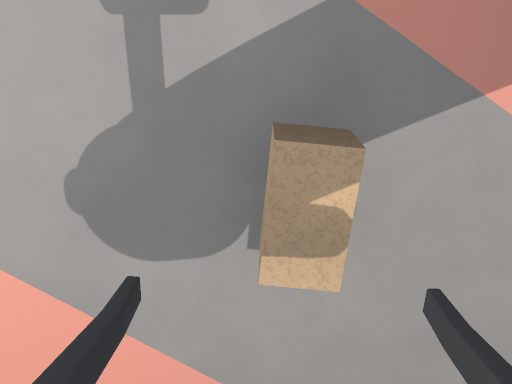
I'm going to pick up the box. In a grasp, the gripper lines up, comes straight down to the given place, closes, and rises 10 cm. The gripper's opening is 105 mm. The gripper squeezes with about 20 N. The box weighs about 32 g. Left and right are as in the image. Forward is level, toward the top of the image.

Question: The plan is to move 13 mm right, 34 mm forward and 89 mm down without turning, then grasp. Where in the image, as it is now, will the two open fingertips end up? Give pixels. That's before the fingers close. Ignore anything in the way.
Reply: (204, 141) and (402, 149)

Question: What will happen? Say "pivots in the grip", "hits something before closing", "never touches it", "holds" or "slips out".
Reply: holds
